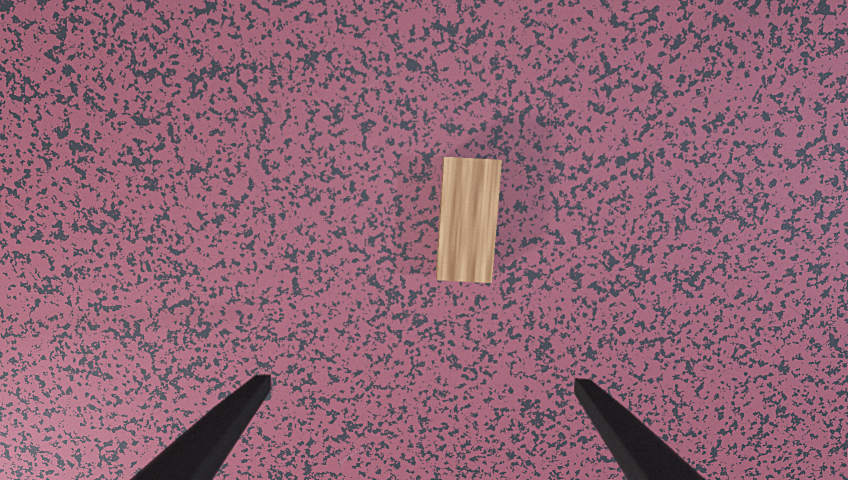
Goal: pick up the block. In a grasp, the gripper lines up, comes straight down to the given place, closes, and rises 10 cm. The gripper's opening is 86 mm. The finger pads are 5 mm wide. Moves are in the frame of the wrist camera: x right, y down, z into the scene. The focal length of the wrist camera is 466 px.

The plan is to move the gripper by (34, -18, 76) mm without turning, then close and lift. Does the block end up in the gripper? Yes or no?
No

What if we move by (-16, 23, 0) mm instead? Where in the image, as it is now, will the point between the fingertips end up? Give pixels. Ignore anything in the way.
(365, 462)

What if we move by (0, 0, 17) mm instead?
(422, 368)

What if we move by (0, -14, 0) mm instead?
(422, 333)

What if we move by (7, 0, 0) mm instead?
(446, 383)

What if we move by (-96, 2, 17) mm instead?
(122, 371)

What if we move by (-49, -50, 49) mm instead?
(298, 215)

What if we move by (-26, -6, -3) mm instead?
(330, 366)
